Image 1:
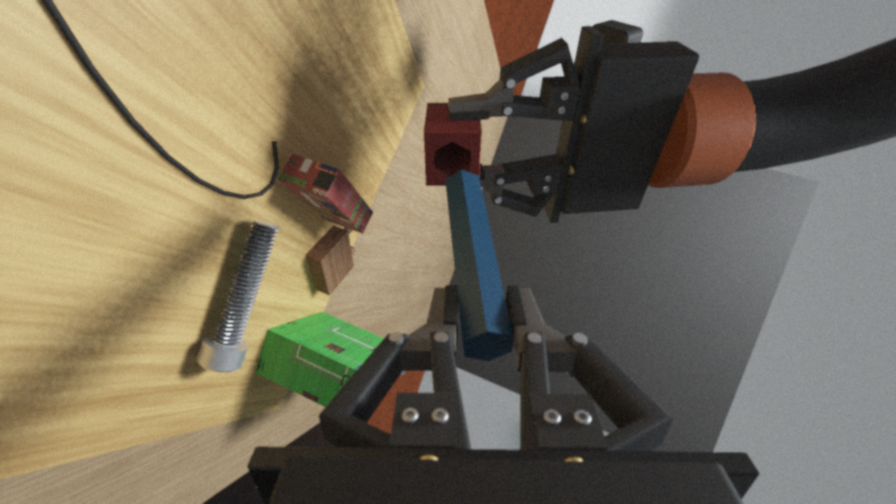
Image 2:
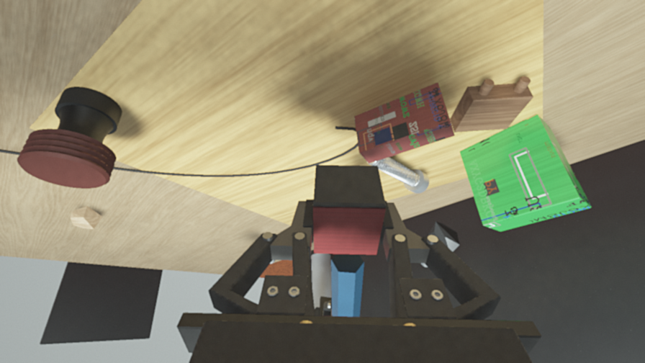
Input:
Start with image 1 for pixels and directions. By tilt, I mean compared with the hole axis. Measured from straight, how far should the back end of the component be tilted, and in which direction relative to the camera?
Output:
2°, toward the camera

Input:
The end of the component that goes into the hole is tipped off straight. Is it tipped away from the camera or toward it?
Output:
toward

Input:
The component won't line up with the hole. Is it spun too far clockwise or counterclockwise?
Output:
It's spun 5° too far counterclockwise.

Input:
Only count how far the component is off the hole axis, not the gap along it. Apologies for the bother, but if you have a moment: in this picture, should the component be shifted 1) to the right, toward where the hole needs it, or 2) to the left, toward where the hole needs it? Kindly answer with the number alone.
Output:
2

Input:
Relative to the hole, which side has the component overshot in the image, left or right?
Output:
Right

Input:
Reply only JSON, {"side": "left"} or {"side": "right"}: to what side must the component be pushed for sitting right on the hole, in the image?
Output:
{"side": "left"}

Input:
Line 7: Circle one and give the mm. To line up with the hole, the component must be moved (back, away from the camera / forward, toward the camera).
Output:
Forward, toward the camera, 3 mm

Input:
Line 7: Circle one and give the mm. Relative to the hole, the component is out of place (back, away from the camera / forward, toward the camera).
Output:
Back, away from the camera, 3 mm

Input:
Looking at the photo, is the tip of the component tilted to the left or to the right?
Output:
To the left.

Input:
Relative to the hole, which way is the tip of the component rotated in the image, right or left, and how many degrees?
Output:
Left, 5 degrees
